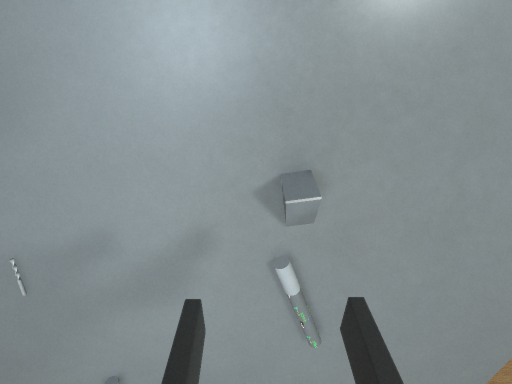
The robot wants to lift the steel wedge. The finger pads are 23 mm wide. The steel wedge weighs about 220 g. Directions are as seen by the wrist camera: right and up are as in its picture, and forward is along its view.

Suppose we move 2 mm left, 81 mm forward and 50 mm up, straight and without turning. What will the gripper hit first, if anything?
The steel wedge
